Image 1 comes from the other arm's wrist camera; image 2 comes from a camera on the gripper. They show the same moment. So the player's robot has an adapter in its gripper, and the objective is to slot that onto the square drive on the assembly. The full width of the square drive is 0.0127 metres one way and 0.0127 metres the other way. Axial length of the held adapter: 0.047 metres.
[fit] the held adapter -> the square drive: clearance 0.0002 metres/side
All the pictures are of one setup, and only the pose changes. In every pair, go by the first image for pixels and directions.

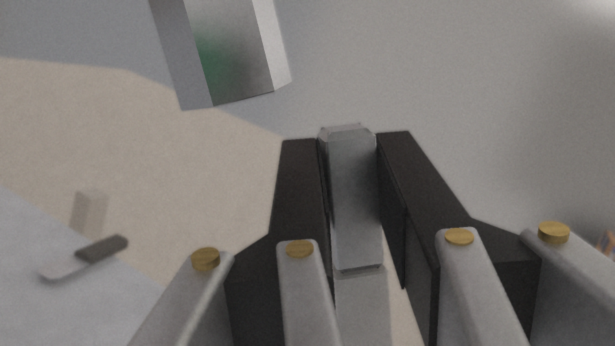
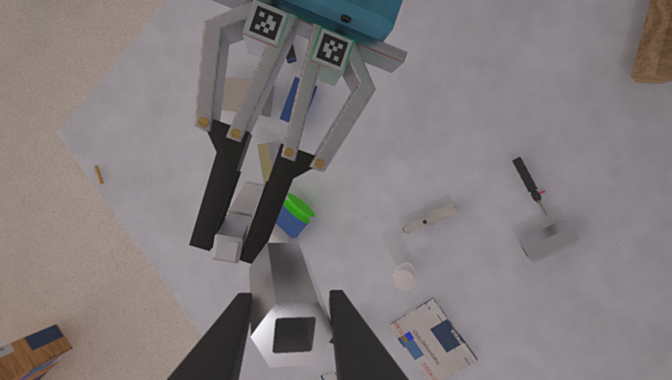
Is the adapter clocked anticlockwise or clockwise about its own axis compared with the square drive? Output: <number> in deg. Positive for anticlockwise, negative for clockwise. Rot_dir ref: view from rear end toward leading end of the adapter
6

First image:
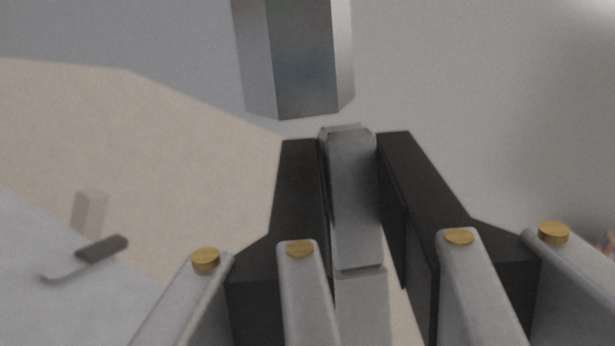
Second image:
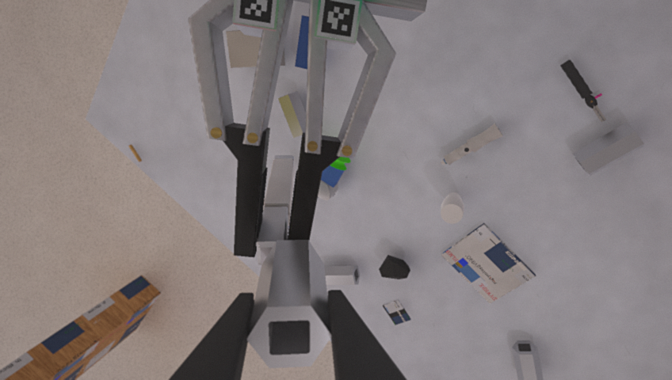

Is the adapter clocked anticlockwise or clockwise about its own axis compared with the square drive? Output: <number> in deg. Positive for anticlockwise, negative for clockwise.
0

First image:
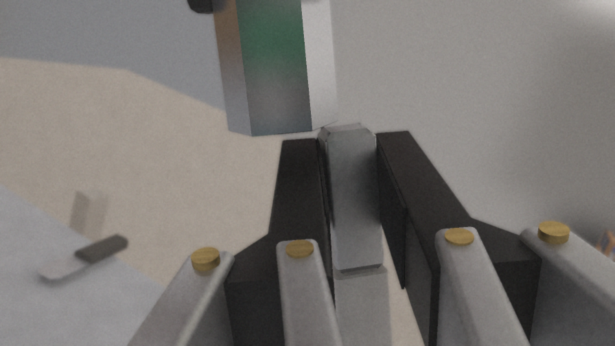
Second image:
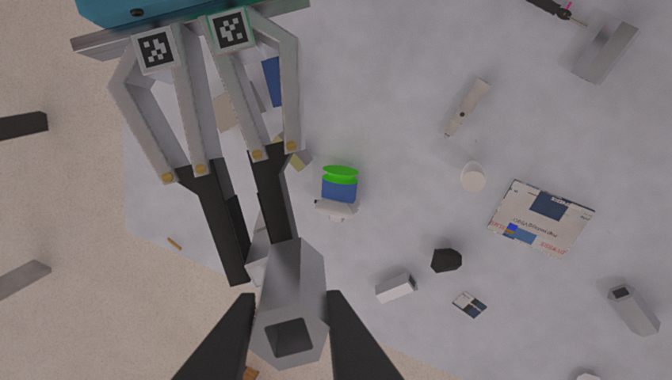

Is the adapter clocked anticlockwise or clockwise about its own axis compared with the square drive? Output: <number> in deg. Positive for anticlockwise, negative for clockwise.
-7
